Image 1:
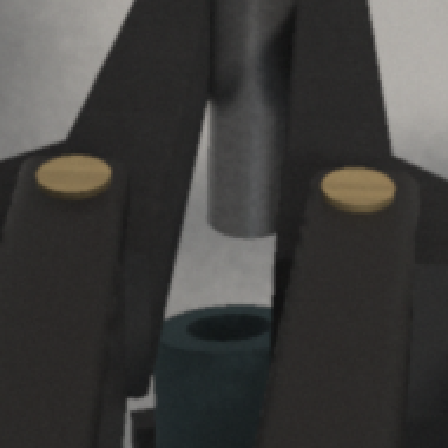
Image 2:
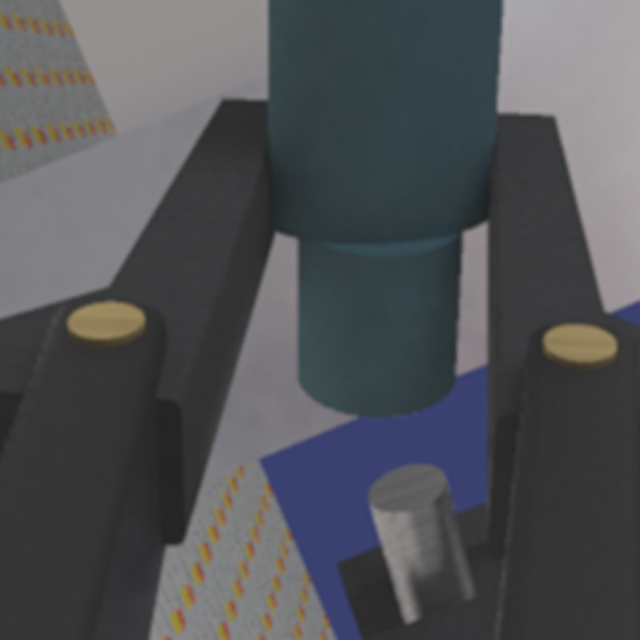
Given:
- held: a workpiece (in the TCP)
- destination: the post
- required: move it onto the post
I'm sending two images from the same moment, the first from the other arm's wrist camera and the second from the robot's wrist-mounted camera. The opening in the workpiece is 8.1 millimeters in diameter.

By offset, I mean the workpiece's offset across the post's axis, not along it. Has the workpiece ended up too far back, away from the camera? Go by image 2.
Yes

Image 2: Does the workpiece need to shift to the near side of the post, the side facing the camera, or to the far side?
near

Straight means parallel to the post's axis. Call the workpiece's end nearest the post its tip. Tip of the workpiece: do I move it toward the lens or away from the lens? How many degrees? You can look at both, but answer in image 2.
Toward the lens, 4°

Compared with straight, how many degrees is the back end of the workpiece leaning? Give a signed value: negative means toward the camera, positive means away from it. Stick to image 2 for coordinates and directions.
-4°

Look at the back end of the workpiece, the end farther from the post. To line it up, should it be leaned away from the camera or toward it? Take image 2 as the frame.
Away

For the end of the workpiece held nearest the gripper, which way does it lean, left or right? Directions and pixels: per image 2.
right
